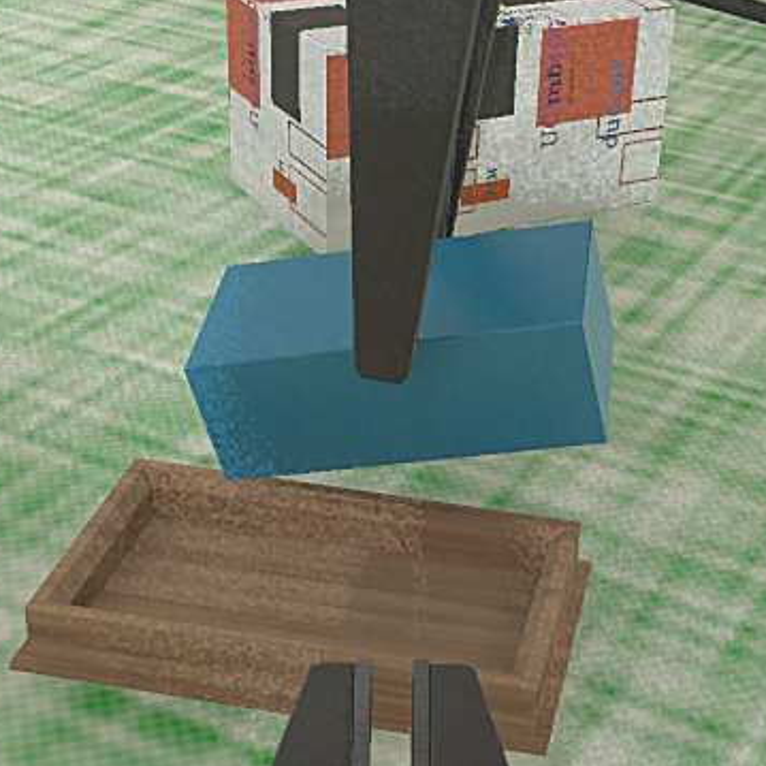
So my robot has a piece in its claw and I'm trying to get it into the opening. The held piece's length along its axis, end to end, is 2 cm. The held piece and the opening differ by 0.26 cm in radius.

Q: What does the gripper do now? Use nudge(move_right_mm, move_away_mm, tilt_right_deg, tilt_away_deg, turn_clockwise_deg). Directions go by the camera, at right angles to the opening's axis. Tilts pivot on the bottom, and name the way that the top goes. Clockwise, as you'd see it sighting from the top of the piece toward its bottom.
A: nudge(-14.7, -20.0, 15, 6, 4)
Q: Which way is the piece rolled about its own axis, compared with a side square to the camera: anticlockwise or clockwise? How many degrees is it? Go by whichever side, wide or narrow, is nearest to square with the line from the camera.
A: 17° clockwise
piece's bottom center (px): (425, 407)
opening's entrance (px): (318, 562)
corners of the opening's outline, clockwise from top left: (151, 474), (549, 532), (511, 664), (66, 594)
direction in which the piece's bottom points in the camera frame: [0.19, 0.78, 0.59]
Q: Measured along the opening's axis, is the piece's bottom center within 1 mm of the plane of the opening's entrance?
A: no
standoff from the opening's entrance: 14 mm
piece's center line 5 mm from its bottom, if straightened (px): (426, 377)
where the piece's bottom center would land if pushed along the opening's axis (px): (422, 487)
